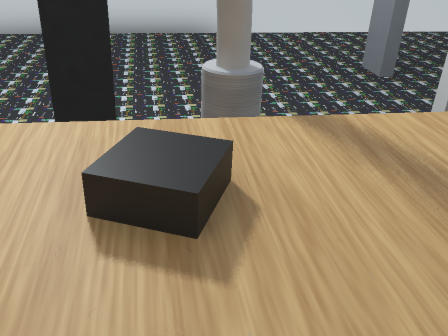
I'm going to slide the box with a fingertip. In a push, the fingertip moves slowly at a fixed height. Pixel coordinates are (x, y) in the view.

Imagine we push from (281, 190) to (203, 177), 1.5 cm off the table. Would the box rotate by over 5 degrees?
Yes
